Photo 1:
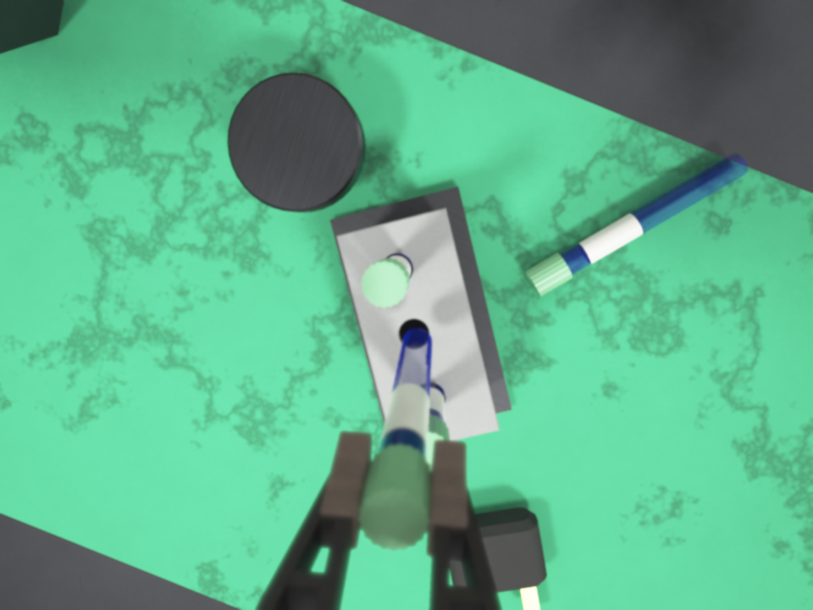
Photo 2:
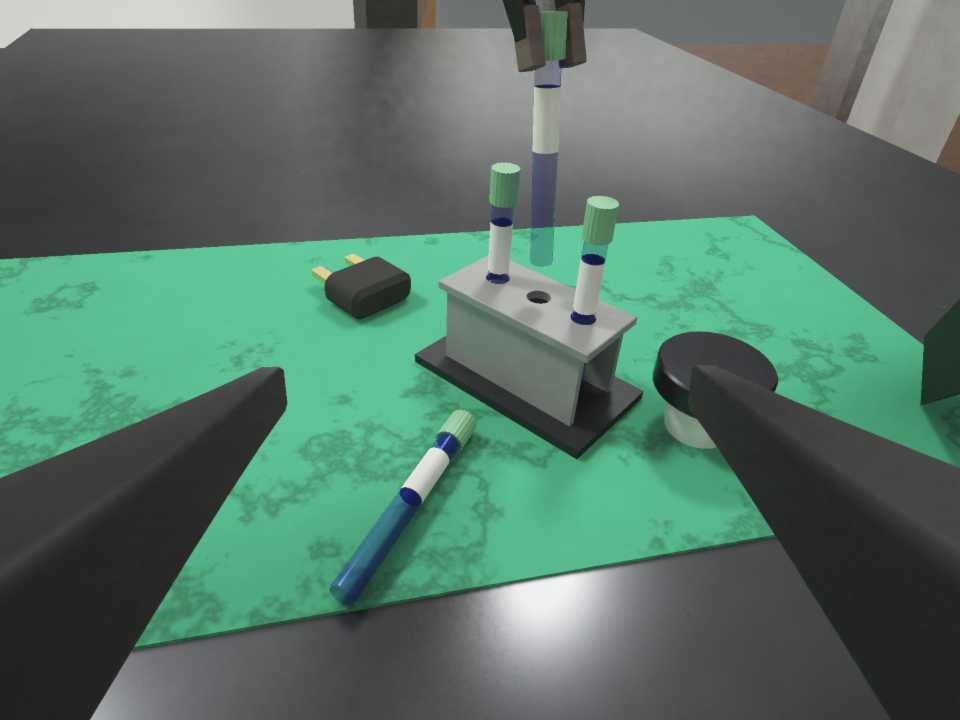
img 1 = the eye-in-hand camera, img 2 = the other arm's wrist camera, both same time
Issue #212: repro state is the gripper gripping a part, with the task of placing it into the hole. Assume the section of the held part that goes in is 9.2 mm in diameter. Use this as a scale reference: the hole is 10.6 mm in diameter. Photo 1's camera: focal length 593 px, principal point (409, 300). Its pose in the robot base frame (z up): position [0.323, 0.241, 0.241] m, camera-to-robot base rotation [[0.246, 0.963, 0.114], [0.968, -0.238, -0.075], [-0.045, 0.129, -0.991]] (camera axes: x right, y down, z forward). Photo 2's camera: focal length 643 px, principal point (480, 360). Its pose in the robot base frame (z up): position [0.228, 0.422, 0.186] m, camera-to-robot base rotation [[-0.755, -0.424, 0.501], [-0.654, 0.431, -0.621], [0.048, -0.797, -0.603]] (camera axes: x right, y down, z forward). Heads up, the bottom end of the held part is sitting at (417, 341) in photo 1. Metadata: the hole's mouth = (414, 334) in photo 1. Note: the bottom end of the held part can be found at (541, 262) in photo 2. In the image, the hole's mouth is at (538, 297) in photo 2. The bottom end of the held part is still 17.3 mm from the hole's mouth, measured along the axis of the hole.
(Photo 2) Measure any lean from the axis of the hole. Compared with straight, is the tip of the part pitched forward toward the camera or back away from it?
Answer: The tip is pitched forward toward the camera.
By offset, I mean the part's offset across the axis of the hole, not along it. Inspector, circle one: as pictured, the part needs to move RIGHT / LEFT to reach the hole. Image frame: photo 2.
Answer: Right
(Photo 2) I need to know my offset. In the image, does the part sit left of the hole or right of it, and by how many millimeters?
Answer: Left of it, 1 mm
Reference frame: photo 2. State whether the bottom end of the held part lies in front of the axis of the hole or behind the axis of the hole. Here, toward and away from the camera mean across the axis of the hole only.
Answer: In front
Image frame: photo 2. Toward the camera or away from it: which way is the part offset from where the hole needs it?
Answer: Toward
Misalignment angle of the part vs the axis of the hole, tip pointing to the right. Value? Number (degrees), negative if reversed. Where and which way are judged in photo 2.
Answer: 4.4
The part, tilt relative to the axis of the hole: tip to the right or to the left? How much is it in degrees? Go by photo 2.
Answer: Right, 4.4°
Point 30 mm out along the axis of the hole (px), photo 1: (410, 353)
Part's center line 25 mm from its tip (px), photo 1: (413, 371)
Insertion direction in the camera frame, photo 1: [0.05, -0.13, 0.99]
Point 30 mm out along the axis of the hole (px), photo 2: (546, 232)
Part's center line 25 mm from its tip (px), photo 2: (543, 202)
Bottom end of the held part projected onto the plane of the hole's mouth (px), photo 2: (536, 299)
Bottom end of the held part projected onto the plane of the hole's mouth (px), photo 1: (419, 331)
